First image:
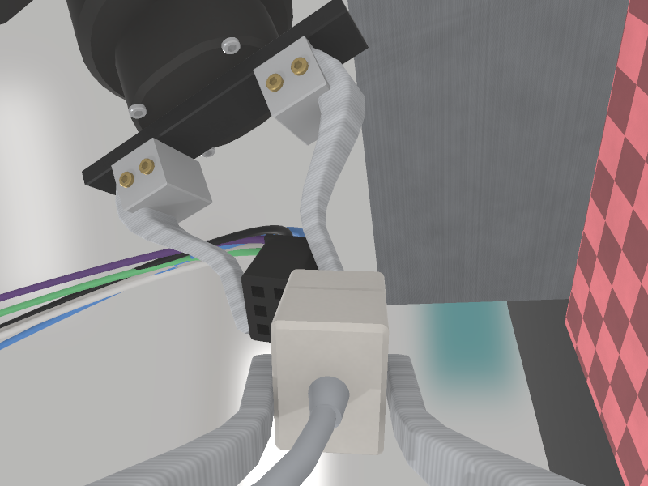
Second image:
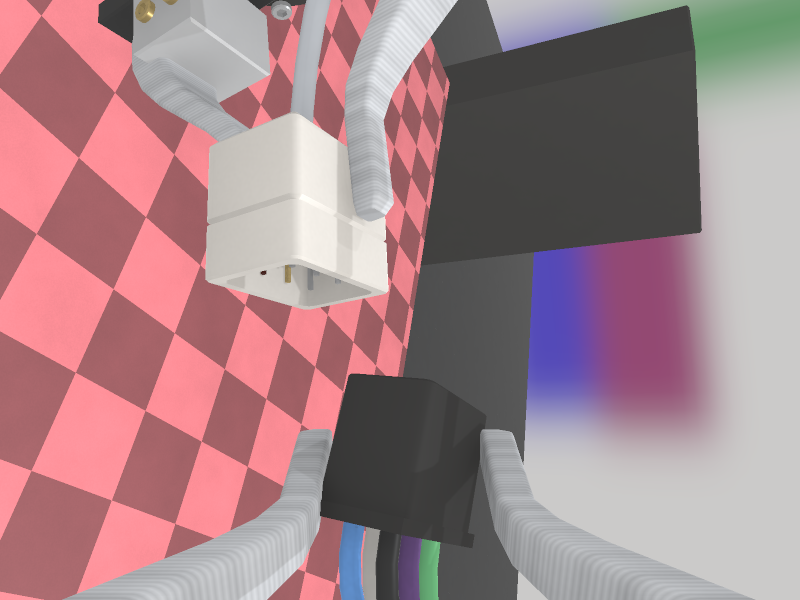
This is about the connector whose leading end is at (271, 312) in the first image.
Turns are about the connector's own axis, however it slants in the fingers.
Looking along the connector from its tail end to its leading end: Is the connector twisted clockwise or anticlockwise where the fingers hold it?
Anticlockwise

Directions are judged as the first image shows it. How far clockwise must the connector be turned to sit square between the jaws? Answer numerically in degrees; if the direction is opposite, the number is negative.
-30

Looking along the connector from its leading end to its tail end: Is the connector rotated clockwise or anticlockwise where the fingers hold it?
Clockwise
